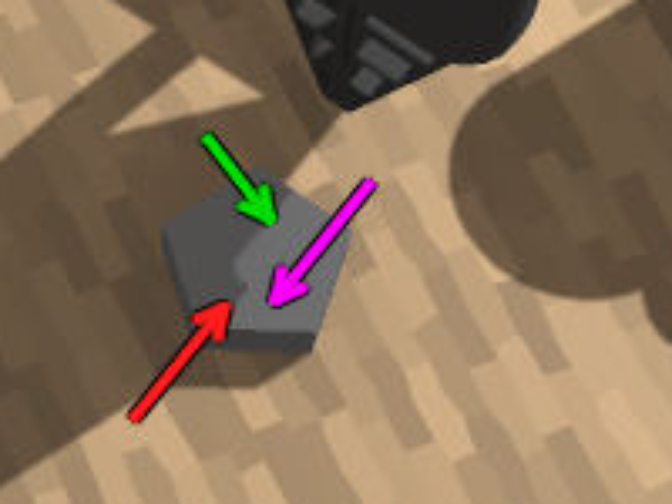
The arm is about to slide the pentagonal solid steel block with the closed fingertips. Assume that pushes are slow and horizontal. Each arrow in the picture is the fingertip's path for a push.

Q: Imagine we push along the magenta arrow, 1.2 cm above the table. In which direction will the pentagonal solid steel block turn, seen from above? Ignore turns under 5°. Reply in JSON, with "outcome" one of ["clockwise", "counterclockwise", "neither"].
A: {"outcome": "clockwise"}
